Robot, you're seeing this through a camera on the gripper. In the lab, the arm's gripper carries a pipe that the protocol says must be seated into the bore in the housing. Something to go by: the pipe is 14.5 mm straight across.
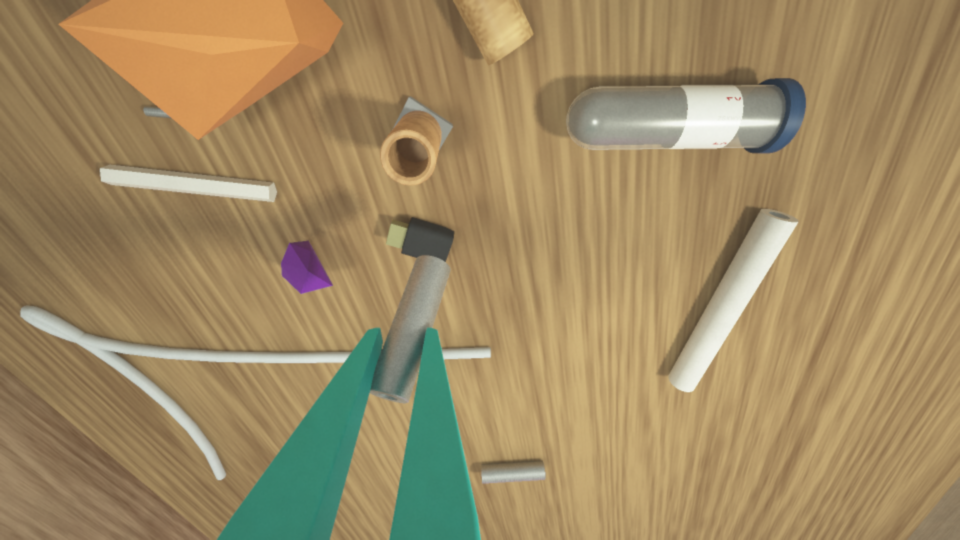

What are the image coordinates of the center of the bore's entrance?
(408, 158)
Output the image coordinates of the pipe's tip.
(433, 265)
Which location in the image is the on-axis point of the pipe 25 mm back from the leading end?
(413, 322)
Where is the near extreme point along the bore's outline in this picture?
(412, 139)
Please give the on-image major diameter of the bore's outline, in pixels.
42
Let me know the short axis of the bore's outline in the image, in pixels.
38
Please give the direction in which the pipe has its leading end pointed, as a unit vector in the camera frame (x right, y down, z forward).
[0.23, -0.84, 0.49]
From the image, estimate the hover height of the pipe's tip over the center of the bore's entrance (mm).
12.9
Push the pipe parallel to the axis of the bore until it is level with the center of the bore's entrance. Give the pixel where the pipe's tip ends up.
(435, 250)
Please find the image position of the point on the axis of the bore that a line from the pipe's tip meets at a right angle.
(403, 169)
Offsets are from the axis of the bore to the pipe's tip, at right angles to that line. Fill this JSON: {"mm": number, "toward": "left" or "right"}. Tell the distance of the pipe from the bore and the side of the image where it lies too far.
{"mm": 18.9, "toward": "right"}
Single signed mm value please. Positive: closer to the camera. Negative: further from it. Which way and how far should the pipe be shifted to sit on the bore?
35.0
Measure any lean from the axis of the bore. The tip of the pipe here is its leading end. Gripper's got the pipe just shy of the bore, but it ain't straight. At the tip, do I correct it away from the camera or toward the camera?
Away
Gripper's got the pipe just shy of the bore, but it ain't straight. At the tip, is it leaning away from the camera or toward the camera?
Toward
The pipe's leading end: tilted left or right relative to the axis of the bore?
right
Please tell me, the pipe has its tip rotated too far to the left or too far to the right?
Too far to the right.
